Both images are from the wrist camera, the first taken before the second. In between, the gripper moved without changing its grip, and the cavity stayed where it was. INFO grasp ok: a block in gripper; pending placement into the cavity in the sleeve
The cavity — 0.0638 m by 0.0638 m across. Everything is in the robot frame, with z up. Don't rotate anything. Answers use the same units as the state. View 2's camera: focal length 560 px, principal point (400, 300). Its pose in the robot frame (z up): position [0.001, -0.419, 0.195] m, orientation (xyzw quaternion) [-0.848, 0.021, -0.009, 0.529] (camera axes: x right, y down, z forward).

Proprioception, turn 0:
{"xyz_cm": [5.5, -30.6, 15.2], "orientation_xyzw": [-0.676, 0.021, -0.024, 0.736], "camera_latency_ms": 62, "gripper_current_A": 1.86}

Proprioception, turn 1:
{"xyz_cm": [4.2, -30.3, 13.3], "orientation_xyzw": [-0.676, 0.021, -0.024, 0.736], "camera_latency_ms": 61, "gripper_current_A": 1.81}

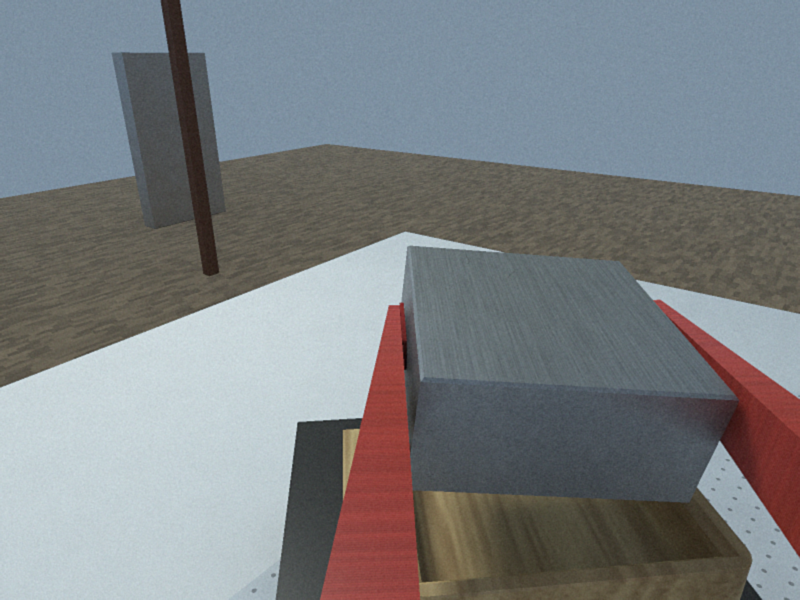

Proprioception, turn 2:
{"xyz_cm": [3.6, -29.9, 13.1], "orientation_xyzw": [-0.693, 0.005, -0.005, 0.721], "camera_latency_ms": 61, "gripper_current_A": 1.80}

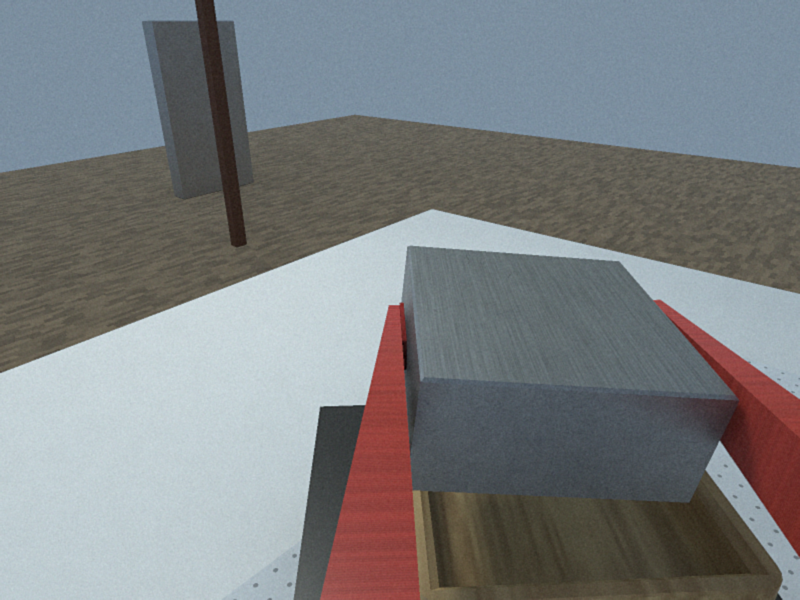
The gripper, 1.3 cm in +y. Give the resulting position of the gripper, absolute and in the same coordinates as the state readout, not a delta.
[3.6, -28.6, 13.1]
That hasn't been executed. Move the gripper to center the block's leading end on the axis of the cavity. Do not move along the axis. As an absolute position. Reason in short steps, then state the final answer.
Now at [3.6, -29.9, 13.1]
Move by [0.9, -0.3, 0.0]
x: 3.6 + 0.9 = 4.5
y: -29.9 - 0.3 = -30.2
z: 13.1 + 0.0 = 13.1
So: [4.5, -30.2, 13.1]
